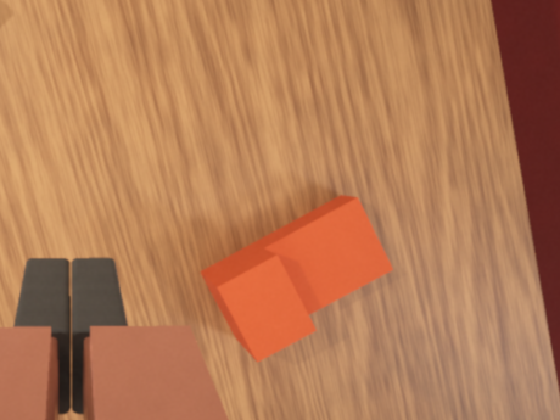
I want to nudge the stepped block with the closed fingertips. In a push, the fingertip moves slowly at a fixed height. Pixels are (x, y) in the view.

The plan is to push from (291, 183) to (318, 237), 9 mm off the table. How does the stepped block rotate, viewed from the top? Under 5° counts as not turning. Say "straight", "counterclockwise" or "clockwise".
clockwise
